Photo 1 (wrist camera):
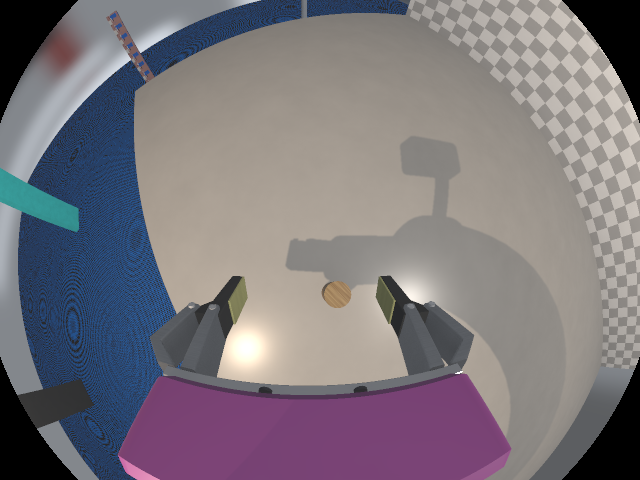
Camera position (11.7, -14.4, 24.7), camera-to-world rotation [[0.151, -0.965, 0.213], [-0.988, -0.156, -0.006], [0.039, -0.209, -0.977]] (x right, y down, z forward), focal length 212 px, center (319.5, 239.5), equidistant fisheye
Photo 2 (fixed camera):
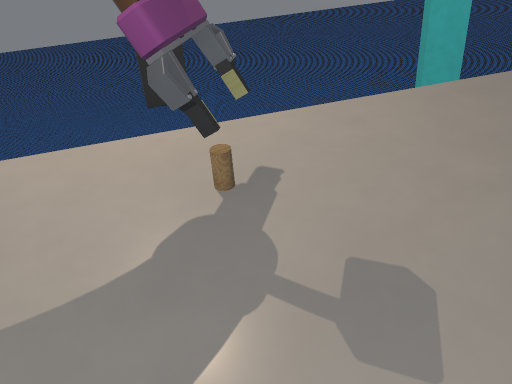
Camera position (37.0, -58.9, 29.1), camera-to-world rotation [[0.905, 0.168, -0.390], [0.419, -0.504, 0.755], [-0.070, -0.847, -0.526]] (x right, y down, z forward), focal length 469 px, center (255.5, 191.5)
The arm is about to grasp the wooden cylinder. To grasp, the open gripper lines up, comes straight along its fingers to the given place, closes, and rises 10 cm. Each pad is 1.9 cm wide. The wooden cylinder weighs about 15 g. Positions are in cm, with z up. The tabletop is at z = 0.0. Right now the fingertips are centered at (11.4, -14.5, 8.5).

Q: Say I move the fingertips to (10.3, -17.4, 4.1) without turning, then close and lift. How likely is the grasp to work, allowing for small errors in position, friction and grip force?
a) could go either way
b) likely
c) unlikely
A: b

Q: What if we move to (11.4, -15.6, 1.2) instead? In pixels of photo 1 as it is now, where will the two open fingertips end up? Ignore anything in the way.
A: (276, 288) and (367, 287)

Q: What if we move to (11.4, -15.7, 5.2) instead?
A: (269, 289) and (378, 288)

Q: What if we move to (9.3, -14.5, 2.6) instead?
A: (260, 306) and (357, 305)

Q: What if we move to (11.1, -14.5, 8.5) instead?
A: (245, 290) and (376, 290)
